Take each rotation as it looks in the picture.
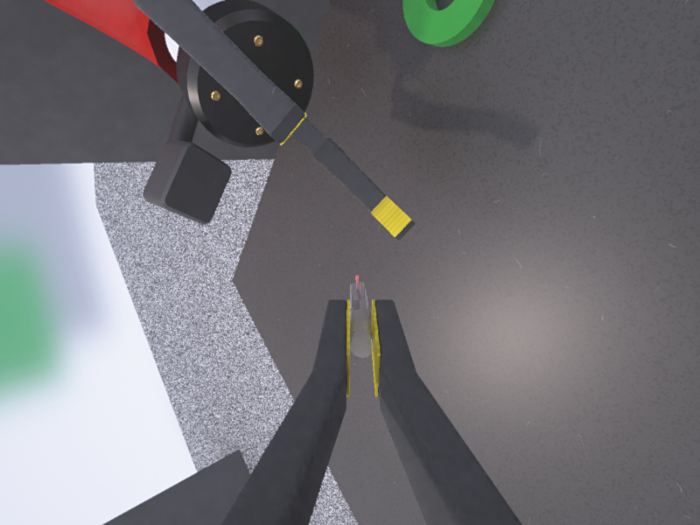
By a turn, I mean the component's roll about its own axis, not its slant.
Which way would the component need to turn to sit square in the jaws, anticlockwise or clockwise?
clockwise
